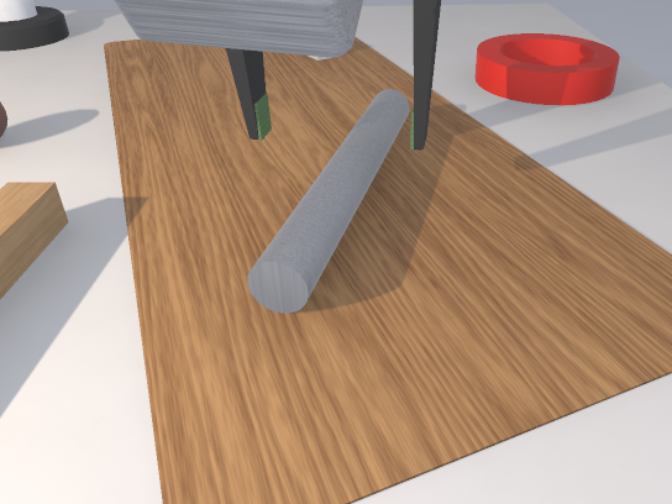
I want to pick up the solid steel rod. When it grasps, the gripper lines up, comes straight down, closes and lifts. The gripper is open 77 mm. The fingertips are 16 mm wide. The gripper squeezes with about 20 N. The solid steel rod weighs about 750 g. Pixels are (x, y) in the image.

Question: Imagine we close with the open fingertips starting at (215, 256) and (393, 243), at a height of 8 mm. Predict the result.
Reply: It swings in the fingers, since they grip too far from its center of mass.
